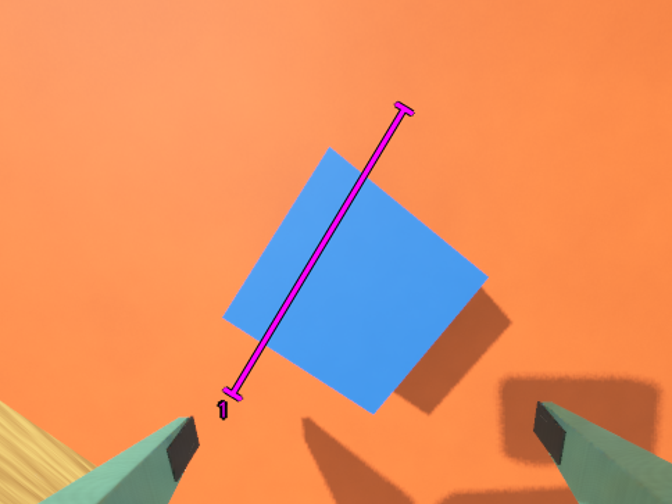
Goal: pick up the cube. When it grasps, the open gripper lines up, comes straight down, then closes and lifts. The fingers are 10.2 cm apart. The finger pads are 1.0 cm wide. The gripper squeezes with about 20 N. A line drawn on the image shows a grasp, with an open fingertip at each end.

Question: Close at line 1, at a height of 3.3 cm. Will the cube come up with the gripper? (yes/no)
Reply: yes
